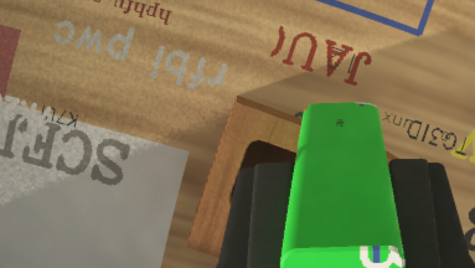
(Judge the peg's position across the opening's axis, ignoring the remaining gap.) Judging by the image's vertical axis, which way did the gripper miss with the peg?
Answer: Up

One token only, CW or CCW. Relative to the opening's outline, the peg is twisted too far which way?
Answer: CCW

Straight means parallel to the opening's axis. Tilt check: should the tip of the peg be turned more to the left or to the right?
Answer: left

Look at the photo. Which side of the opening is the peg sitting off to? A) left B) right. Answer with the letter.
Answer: B

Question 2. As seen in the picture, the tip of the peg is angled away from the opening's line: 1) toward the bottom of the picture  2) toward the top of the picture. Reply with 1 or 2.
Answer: 2
